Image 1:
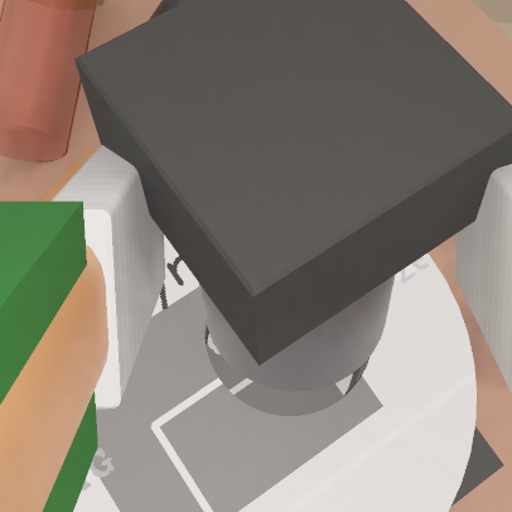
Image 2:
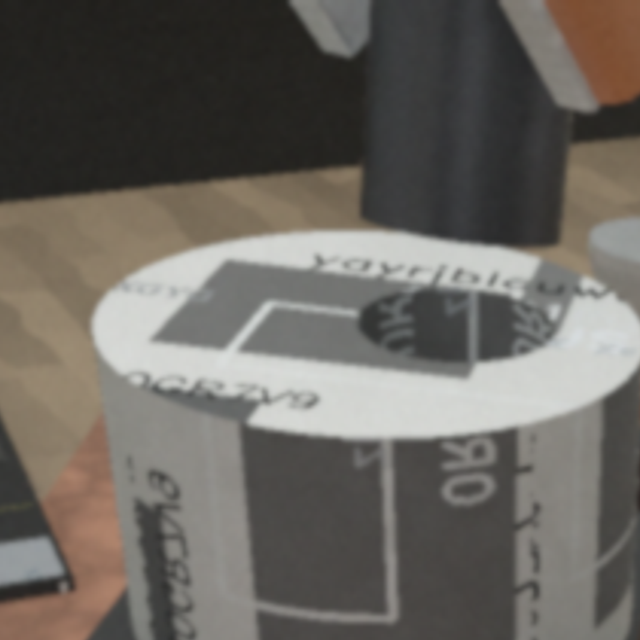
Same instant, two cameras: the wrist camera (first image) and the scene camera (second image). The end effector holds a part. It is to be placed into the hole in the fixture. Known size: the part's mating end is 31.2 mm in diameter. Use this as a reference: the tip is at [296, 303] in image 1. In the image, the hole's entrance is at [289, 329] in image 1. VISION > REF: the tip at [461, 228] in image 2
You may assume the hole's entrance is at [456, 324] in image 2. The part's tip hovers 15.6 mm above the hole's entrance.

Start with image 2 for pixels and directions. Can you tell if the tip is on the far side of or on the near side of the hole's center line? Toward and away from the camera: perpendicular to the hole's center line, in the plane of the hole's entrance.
Far side

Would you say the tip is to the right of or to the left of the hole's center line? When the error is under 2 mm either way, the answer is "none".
none

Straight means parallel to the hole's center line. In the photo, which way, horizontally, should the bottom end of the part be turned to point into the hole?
Right

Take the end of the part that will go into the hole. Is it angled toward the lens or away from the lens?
Toward the lens

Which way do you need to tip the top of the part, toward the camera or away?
toward

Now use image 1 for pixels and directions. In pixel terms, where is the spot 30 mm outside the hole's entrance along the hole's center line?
[303, 290]

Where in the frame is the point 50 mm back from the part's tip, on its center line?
[296, 142]

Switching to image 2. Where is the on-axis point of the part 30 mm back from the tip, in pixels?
[475, 25]

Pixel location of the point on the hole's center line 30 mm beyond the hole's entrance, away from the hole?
[454, 137]

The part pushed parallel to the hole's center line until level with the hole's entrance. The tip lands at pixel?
[462, 322]

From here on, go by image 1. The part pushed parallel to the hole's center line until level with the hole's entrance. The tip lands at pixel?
[289, 322]

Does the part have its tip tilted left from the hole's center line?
No

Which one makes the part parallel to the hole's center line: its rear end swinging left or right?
Right

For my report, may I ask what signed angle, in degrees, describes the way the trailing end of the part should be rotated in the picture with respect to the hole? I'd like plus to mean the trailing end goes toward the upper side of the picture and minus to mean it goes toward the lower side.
-11°

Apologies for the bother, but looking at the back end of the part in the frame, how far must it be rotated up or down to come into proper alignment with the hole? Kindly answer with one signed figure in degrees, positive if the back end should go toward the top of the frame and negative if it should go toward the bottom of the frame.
-11°
